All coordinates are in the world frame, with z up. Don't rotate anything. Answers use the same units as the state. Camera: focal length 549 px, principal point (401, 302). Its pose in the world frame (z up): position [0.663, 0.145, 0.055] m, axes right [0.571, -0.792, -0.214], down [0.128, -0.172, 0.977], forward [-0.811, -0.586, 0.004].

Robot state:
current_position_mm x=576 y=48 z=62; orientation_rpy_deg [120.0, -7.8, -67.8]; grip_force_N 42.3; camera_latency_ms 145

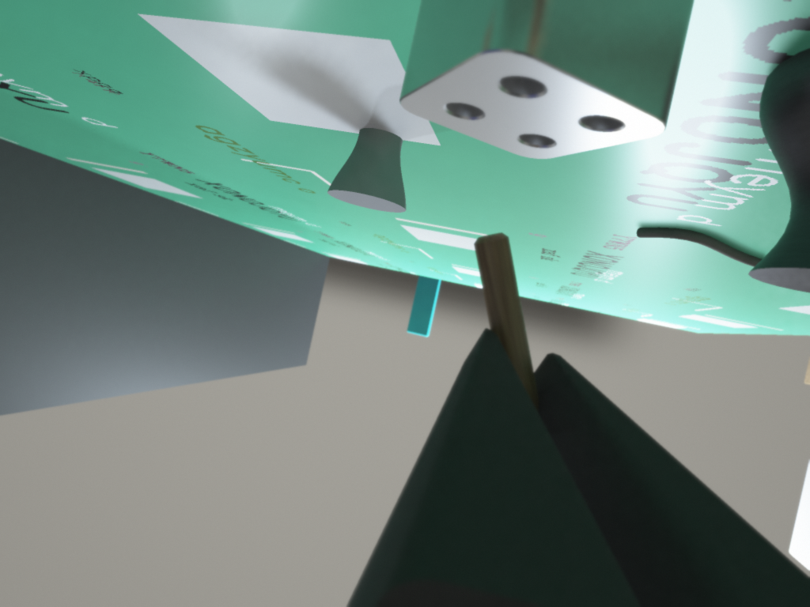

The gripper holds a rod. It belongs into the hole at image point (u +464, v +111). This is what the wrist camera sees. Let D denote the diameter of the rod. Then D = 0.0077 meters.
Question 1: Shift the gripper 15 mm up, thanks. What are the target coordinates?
x=576 y=48 z=77
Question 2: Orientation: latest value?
[120.0, -7.8, -67.8]
